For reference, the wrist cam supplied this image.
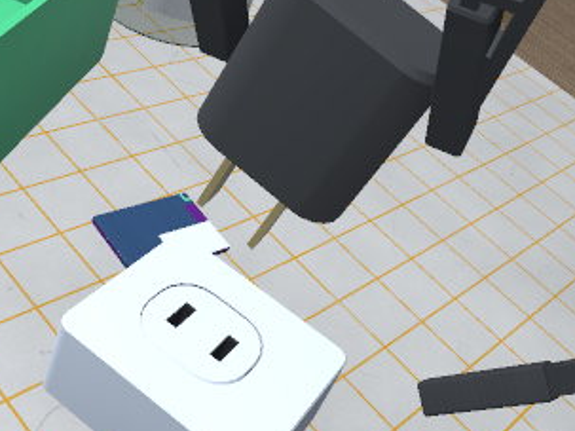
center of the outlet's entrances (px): [202, 331]
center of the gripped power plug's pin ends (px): [231, 219]
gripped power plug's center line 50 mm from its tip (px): [360, 35]
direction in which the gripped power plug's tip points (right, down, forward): [-0.49, 0.67, 0.56]
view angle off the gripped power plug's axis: 46°
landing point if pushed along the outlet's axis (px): [176, 349]

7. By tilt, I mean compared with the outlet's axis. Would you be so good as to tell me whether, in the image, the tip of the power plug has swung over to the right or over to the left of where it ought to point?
It has swung 9° over to the left.

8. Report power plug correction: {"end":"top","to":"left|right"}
{"end":"top","to":"left"}

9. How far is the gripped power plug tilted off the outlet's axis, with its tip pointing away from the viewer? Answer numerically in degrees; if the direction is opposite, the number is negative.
4

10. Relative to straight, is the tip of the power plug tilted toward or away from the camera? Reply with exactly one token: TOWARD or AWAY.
AWAY

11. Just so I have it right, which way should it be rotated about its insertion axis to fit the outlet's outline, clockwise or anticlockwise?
Clockwise

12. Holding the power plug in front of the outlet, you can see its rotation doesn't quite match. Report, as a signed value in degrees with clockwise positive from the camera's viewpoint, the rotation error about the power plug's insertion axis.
-5 degrees

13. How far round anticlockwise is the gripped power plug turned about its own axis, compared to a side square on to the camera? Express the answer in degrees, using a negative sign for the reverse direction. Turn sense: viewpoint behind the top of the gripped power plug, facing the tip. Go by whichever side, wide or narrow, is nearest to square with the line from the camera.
-7

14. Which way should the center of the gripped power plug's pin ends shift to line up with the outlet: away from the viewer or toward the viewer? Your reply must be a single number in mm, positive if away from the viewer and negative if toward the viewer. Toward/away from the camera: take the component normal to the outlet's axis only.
7.8

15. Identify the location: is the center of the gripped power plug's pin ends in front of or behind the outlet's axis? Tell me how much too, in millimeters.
in front, 7.8 mm
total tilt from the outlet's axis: 10°
